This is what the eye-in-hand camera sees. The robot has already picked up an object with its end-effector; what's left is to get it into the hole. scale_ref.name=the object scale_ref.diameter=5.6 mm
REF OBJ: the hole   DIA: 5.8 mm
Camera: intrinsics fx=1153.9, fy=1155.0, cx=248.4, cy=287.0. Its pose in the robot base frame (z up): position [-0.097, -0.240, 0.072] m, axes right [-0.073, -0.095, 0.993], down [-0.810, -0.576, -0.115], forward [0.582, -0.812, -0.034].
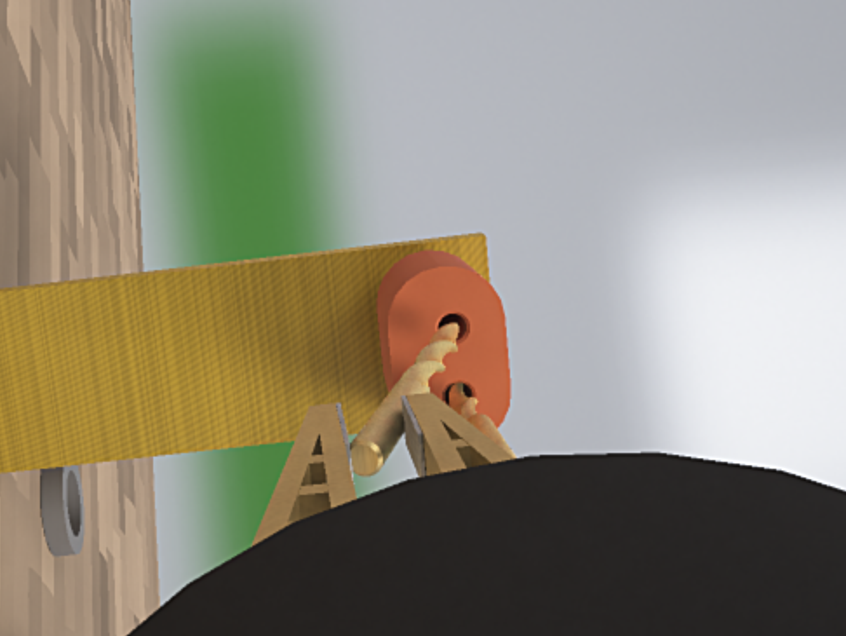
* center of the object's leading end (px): (450, 335)
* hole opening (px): (452, 328)
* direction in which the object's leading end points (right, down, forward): [0.33, -0.21, 0.92]
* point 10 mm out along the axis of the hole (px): (460, 338)
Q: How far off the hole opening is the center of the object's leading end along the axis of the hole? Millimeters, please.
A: Hard to tell from nearly end-on: roughly 0 to 22 mm. A look from the side would help.
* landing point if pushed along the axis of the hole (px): (447, 330)
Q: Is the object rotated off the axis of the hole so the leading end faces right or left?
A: right
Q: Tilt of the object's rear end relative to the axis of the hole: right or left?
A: left
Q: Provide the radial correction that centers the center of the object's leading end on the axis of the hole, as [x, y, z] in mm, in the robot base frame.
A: [0.3, 0.3, 1.1]
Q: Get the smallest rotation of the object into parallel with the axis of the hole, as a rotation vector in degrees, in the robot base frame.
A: [13, 13, -1]
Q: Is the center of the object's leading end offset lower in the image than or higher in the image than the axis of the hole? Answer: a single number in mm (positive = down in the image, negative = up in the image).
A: 0.6
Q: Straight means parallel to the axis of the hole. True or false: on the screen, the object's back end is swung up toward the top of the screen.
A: False
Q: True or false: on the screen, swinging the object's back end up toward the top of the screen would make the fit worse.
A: False
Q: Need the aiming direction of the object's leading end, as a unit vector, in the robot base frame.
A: [0.68, -0.66, 0.32]
